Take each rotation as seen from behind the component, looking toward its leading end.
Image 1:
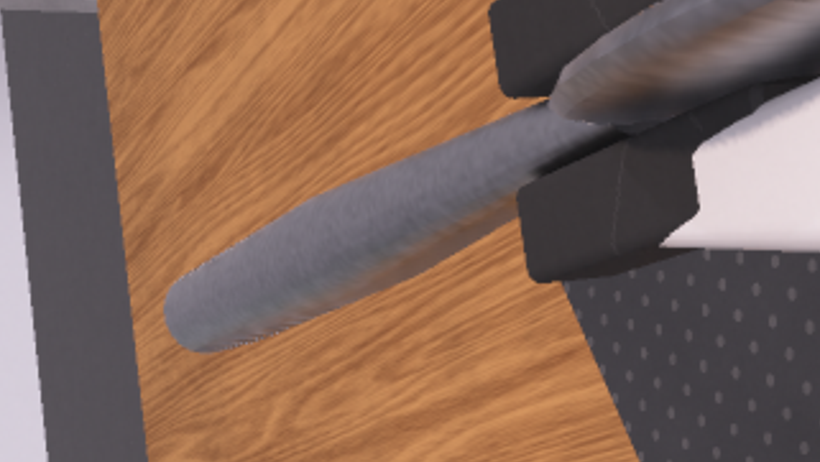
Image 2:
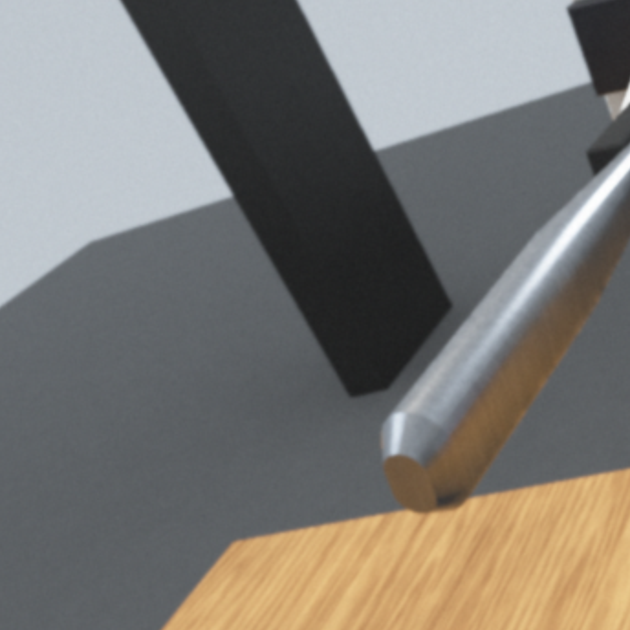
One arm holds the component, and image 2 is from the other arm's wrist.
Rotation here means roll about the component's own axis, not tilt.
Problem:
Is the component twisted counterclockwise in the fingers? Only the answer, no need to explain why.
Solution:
Yes
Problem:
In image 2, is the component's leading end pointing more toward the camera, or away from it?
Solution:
Toward
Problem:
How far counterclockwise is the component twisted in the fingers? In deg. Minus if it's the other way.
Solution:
8
